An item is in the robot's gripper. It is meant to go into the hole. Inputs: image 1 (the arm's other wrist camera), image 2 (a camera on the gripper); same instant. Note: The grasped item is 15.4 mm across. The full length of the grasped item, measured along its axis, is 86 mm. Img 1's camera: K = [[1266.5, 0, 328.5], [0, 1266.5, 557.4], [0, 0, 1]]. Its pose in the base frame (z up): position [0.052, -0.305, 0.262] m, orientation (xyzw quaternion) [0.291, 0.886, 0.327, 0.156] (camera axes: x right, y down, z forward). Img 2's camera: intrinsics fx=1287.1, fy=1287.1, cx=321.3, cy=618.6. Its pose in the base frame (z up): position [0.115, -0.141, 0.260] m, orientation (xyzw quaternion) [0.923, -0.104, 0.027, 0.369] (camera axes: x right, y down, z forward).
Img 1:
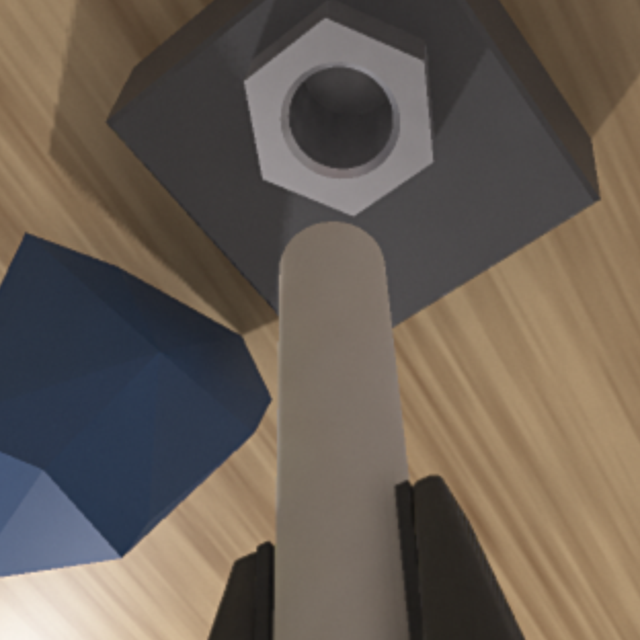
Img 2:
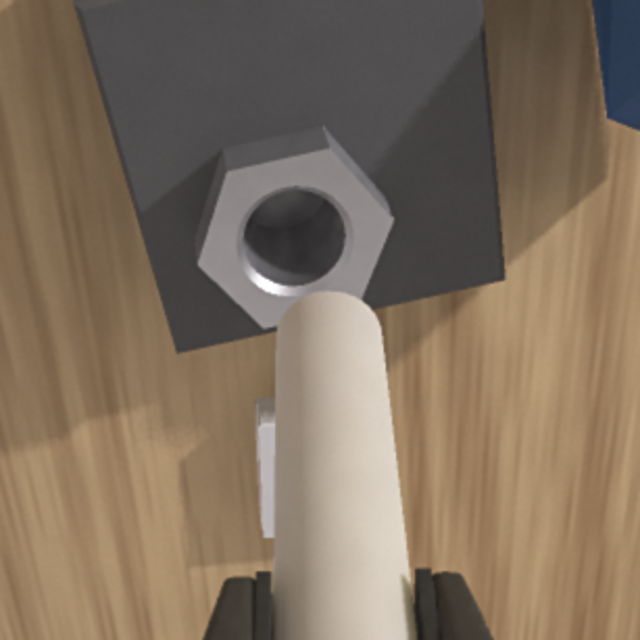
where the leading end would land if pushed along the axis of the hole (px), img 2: (297, 214)
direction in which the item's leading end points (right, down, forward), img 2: [-0.02, -0.66, 0.75]
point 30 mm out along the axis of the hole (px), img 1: (324, 205)
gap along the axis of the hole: 40.7 mm
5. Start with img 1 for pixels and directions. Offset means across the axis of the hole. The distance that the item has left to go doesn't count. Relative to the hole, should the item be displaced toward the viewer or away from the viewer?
Toward the viewer
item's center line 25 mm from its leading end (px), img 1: (336, 363)
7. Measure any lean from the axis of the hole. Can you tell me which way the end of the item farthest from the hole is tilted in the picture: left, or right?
Right
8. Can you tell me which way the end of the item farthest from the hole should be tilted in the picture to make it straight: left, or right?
Left
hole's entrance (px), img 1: (340, 122)
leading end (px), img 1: (332, 270)
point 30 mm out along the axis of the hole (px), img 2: (317, 333)
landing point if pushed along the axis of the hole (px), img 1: (352, 149)
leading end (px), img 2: (328, 340)
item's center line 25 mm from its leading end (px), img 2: (333, 435)
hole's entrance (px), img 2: (295, 242)
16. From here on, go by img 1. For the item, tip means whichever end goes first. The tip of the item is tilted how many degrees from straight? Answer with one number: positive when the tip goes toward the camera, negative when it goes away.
-2°
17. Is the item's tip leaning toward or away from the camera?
It's leaning away from the camera.
